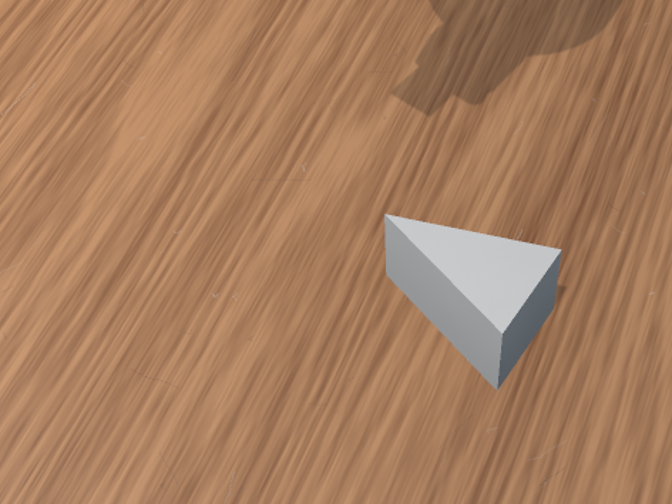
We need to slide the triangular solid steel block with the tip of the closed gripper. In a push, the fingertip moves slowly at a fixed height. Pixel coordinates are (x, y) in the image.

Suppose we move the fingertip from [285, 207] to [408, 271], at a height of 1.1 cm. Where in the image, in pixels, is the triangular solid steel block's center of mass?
[480, 295]

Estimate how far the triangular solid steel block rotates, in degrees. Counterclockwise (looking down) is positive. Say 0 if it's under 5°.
0
